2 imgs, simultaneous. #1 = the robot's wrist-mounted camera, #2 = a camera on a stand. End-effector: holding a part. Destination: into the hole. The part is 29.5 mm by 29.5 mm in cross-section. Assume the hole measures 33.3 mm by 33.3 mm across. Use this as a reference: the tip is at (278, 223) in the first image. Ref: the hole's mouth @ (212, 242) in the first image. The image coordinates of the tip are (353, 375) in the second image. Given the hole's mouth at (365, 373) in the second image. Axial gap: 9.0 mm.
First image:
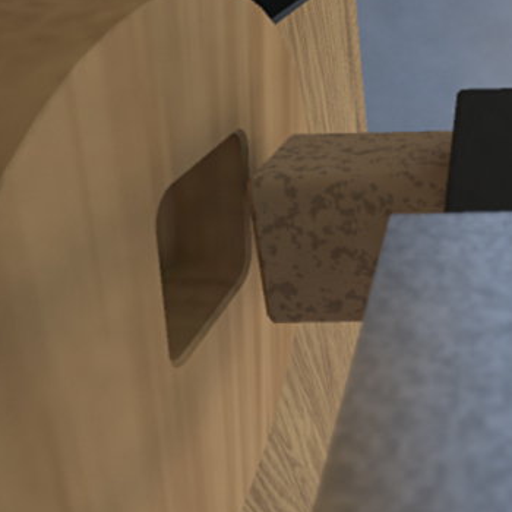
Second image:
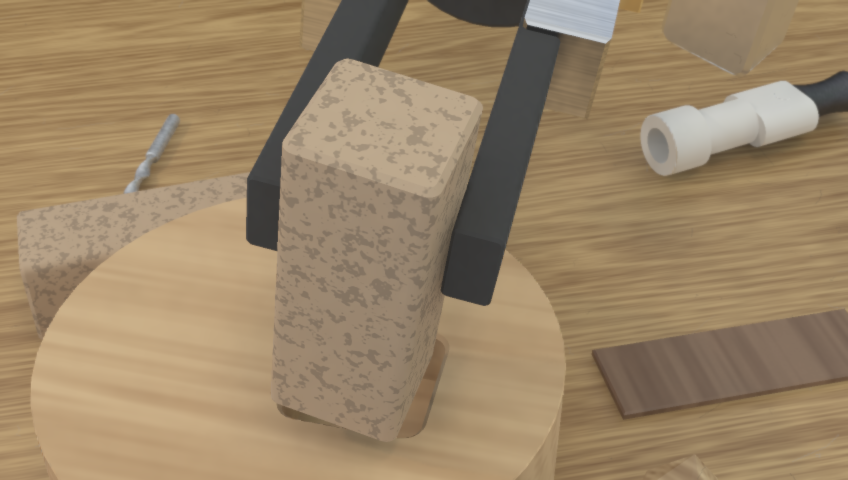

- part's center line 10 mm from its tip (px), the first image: (329, 222)
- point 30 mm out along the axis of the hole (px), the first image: (372, 266)
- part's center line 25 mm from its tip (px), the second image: (362, 303)
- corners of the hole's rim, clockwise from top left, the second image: (318, 315), (449, 337), (417, 438), (275, 412)
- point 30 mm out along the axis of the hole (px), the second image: (361, 277)
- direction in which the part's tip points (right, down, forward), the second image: [-0.12, 0.69, 0.71]
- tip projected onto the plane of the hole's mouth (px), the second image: (354, 403)
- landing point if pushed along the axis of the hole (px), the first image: (234, 217)
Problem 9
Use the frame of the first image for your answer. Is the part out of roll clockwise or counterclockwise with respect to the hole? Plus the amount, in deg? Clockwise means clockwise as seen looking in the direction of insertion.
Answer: 5 degrees clockwise
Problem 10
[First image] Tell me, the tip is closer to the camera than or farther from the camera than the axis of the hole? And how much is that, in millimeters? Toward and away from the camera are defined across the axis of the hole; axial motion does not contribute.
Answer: 8.0 mm farther
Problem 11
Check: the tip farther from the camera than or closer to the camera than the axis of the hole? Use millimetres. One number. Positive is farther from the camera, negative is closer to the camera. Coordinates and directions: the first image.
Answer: 8.0
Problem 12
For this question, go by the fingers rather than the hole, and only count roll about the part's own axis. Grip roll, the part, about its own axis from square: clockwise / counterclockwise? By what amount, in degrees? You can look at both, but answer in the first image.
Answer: 5 degrees clockwise
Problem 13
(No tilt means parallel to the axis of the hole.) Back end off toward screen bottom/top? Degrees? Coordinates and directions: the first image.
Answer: Toward screen top, 10°
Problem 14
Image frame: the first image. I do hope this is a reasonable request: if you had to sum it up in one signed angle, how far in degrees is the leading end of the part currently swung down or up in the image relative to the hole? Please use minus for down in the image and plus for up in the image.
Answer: -10°
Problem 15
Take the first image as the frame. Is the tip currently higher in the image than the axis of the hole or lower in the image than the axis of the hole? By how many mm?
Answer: 5.4 mm higher
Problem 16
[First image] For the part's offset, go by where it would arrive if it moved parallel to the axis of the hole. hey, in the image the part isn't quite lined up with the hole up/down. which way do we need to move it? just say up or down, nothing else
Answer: down
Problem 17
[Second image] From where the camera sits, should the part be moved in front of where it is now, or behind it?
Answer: behind
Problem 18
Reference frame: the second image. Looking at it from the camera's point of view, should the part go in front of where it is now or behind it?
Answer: behind
